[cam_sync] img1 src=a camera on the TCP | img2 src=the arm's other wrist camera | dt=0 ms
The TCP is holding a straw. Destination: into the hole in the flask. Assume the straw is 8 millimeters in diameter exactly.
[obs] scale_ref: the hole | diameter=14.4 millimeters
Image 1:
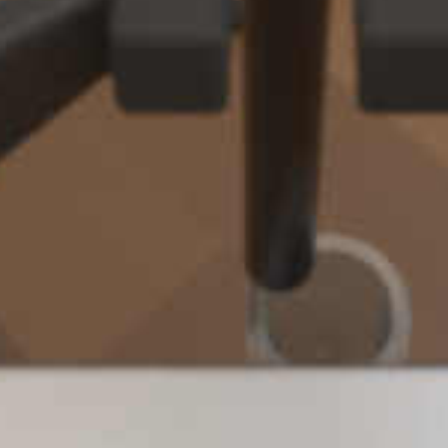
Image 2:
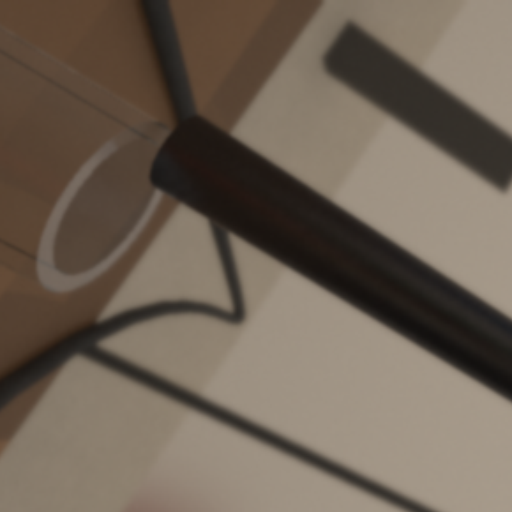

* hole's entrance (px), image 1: (328, 311)
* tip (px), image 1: (279, 257)
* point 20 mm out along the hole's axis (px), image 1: (331, 214)
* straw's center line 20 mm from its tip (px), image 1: (282, 161)
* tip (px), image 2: (179, 151)
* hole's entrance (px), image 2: (110, 207)
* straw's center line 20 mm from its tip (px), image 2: (386, 282)
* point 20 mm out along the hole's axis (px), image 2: (333, 331)
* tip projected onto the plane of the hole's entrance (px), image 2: (161, 141)
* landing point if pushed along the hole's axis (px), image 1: (279, 264)

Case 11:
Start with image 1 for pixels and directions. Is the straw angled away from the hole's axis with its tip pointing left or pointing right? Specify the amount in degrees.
1° left

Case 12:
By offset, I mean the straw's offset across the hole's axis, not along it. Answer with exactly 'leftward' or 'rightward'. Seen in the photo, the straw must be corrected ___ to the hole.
rightward

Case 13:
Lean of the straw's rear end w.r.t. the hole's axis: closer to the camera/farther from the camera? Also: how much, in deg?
1° closer

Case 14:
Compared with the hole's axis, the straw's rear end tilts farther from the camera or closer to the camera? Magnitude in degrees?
1° closer

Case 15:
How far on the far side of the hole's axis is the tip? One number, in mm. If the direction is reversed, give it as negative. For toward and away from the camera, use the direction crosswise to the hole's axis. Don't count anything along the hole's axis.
5.3

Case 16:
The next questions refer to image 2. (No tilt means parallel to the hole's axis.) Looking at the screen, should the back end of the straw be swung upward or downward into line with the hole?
upward

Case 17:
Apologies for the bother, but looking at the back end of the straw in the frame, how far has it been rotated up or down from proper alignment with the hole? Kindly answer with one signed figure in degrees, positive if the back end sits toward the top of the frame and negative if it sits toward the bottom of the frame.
-2°

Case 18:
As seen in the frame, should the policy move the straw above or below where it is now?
Below

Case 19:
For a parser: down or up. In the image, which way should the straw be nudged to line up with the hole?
down
